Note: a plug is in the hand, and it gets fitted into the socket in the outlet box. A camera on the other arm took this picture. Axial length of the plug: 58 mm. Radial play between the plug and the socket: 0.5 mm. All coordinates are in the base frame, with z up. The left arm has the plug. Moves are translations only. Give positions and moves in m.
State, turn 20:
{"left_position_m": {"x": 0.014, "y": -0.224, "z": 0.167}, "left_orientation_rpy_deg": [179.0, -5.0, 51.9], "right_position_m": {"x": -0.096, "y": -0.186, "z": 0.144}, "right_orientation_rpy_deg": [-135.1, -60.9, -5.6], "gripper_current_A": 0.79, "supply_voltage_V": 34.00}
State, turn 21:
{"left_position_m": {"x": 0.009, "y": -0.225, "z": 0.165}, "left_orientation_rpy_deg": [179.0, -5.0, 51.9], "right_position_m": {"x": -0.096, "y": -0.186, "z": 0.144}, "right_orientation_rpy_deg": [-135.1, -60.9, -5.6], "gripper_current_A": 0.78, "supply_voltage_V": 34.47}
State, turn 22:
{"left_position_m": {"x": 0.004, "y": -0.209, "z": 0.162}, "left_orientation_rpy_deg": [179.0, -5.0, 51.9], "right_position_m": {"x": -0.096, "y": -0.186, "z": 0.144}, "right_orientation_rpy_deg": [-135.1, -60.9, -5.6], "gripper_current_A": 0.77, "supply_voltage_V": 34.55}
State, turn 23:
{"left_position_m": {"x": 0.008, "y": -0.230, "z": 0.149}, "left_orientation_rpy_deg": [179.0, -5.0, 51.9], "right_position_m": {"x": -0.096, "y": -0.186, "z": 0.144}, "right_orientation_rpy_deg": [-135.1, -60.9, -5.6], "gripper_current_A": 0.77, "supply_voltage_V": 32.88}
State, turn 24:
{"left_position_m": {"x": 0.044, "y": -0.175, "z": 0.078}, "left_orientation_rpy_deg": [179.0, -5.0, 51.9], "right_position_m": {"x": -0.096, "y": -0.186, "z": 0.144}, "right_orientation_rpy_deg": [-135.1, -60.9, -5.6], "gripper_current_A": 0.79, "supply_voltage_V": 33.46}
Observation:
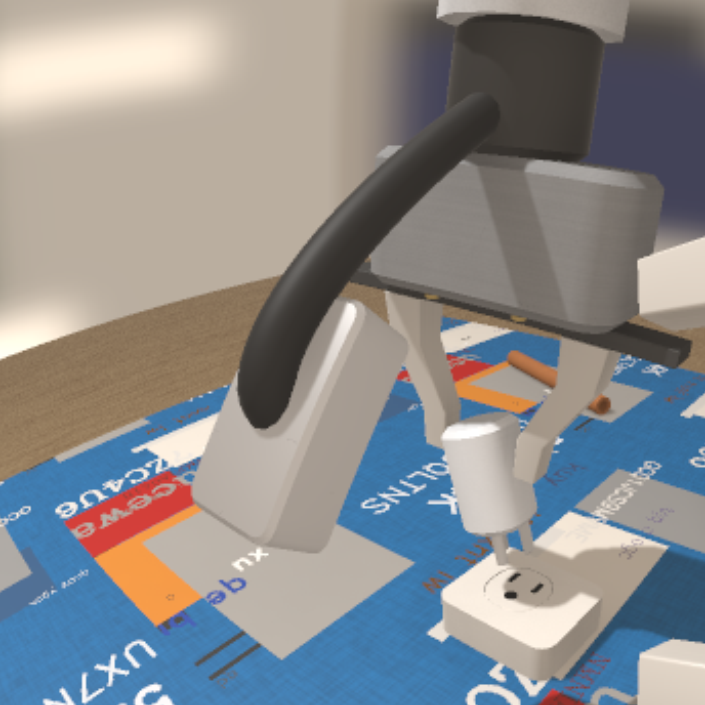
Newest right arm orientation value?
[-135.1, -60.9, -5.6]

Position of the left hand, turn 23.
{"x": 0.008, "y": -0.230, "z": 0.149}

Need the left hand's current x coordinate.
0.044 m
